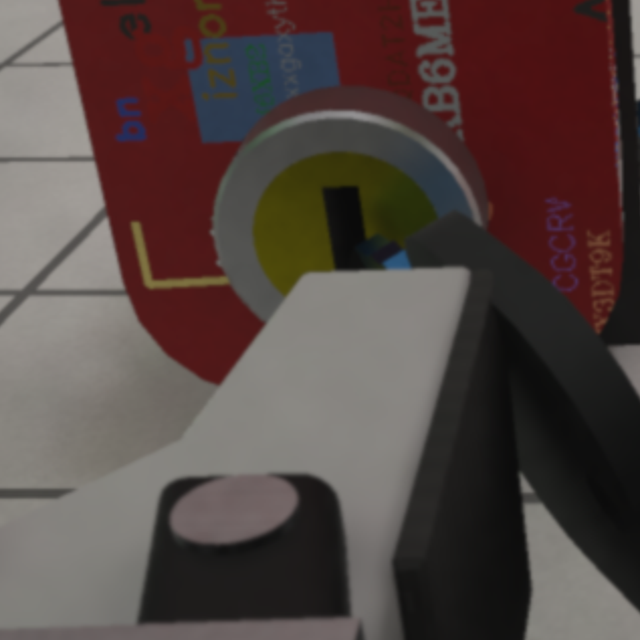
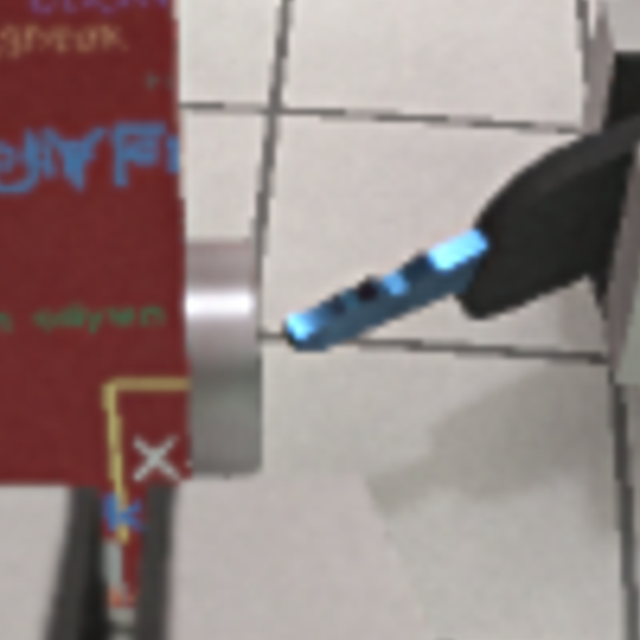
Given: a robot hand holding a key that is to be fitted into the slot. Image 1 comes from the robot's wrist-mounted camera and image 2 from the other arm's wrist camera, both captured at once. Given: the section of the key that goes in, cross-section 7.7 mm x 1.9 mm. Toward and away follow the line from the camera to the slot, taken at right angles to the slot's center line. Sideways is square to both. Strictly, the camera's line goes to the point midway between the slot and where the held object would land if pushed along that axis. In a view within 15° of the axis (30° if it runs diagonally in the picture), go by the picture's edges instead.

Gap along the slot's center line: 3 mm
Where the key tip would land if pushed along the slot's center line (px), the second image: (255, 336)
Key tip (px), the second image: (290, 335)
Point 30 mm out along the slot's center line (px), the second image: (615, 348)
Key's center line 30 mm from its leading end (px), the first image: (561, 426)
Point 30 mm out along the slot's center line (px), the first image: (274, 457)
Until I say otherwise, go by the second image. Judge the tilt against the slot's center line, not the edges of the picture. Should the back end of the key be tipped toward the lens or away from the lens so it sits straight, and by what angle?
Toward the lens, 20°
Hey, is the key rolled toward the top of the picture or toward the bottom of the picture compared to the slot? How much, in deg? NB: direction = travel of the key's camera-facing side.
Down, 19°
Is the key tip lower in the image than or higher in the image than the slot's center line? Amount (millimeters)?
Higher, 2 mm
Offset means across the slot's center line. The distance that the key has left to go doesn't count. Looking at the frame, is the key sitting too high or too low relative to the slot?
Too high
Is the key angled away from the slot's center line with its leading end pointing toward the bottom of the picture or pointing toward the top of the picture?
Down
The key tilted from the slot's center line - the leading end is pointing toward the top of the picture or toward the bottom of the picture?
Down
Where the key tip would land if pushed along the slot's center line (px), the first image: (378, 236)
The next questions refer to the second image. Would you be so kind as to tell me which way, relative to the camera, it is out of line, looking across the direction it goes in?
Away from the camera
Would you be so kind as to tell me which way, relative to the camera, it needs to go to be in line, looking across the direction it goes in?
Toward the camera
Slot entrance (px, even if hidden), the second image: (256, 356)
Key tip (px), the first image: (373, 252)
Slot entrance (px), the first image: (348, 239)
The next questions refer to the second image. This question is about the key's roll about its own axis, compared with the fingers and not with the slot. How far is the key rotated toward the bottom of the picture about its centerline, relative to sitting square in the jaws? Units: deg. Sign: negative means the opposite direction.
19
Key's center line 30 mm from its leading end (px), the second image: (576, 215)
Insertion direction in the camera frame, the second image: [-1.00, 0.03, -0.01]
